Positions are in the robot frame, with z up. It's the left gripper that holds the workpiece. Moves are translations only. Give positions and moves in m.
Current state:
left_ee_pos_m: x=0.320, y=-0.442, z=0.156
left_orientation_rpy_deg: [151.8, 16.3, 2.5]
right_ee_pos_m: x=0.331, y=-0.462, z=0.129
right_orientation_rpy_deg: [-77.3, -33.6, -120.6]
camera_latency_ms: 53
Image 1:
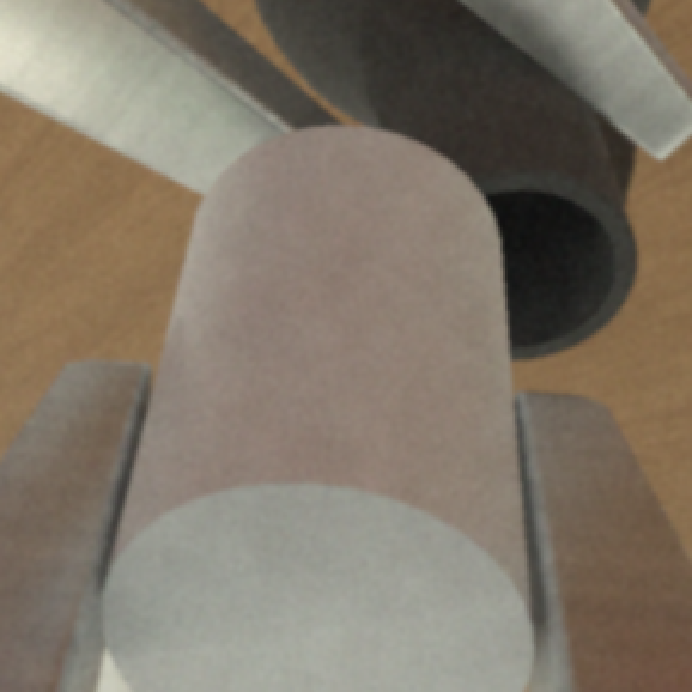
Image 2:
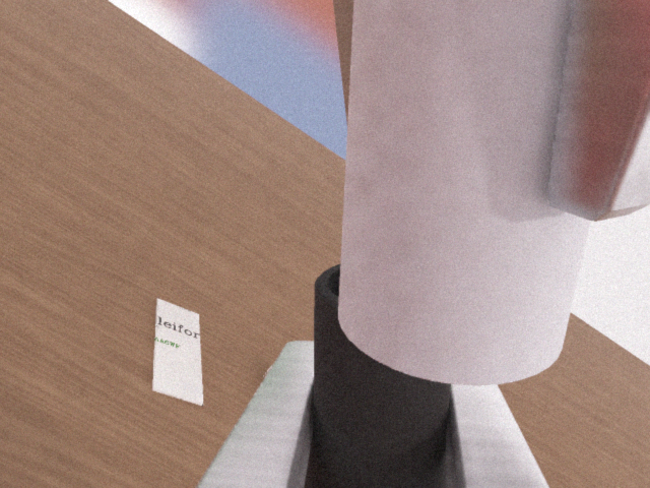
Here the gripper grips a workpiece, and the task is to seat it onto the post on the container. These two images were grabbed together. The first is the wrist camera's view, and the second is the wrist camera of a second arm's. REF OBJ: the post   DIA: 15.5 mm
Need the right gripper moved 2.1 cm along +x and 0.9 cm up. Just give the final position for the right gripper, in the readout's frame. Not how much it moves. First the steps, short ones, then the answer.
Now at x=0.331, y=-0.462, z=0.129
Move by x=0.021, y=0.000, z=0.009
x: 0.331 + 0.021 = 0.352
y: -0.462 + 0.000 = -0.462
z: 0.129 + 0.009 = 0.138
=> x=0.352, y=-0.462, z=0.138
